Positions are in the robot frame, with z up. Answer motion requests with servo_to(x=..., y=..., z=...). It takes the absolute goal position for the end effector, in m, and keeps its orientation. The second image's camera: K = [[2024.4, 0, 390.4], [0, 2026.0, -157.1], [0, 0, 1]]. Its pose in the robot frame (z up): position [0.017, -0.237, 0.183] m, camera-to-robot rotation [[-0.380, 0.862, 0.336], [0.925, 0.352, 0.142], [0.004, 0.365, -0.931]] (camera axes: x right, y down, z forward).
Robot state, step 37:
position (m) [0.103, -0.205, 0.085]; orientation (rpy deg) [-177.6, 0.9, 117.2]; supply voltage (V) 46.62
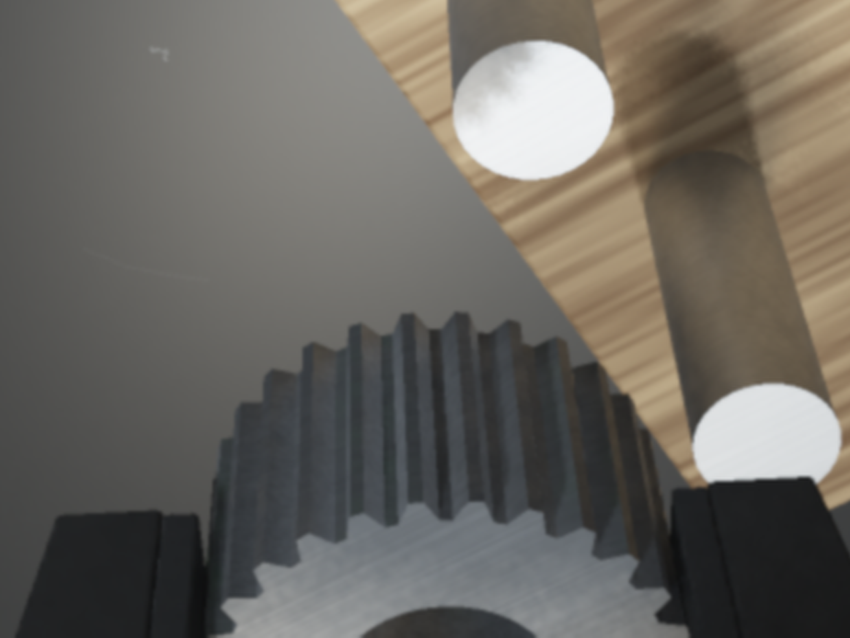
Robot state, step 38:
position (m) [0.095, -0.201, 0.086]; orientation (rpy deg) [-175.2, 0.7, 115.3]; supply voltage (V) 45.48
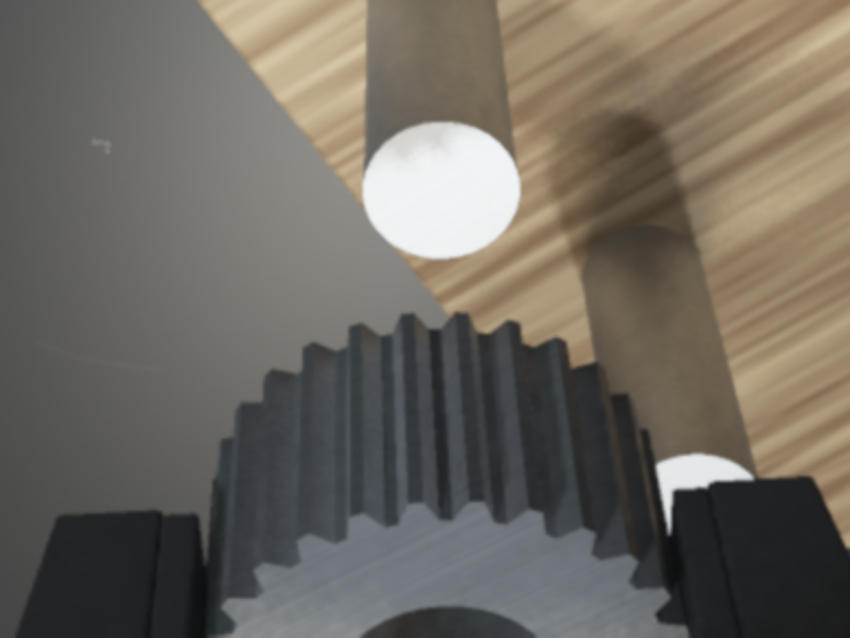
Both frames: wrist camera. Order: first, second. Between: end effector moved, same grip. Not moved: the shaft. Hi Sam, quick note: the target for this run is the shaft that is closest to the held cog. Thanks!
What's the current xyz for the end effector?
[0.095, -0.201, 0.086]

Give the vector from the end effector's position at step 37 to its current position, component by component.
[-0.008, 0.004, 0.001]

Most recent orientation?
[-175.2, 0.7, 115.3]

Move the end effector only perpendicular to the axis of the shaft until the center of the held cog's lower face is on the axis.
servo_to(x=0.096, y=-0.199, z=0.086)
